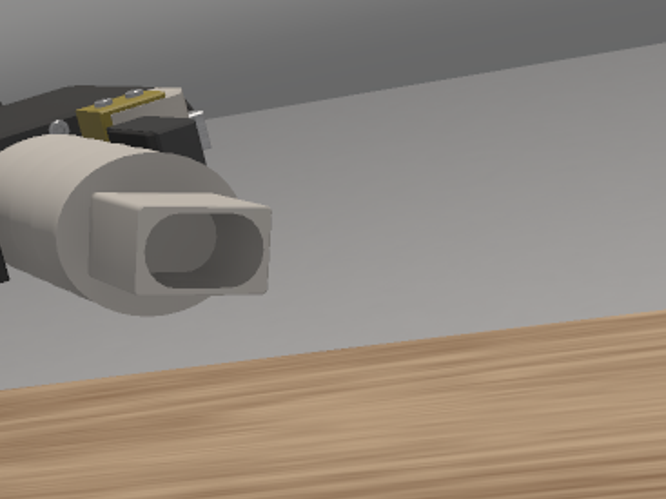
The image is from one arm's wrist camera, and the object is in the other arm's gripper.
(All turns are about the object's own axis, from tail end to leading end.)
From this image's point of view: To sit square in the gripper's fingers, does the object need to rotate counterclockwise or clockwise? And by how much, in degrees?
counterclockwise, 18°
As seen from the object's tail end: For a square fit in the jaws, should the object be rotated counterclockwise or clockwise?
clockwise
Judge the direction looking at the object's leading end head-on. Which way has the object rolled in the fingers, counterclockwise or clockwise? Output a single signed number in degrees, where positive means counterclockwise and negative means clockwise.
-18
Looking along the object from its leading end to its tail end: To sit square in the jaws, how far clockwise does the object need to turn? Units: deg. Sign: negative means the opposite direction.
-18
